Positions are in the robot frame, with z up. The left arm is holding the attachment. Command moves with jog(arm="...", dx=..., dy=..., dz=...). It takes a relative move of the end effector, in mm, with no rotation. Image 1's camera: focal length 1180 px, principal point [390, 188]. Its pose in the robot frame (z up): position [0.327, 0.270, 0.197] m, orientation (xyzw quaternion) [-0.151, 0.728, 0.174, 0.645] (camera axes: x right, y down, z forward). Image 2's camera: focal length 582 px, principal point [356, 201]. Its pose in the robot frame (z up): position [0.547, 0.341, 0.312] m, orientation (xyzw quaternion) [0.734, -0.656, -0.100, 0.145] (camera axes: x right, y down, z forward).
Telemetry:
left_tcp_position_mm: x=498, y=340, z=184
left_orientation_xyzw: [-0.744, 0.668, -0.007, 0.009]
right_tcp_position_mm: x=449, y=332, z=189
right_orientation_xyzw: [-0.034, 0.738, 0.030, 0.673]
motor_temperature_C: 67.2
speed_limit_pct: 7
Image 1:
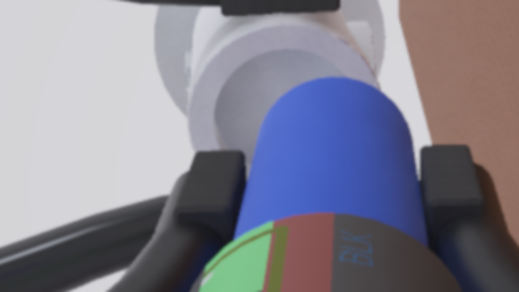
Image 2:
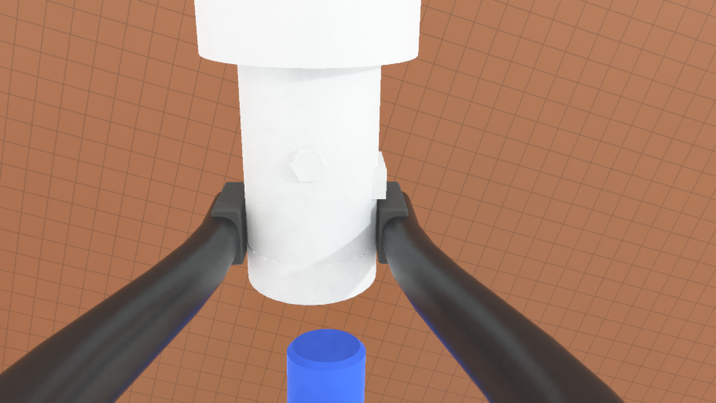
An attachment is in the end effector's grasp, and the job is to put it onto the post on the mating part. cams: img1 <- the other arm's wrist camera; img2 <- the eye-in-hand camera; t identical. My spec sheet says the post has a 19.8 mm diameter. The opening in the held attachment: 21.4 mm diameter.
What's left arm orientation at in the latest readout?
[-0.744, 0.668, -0.007, 0.009]
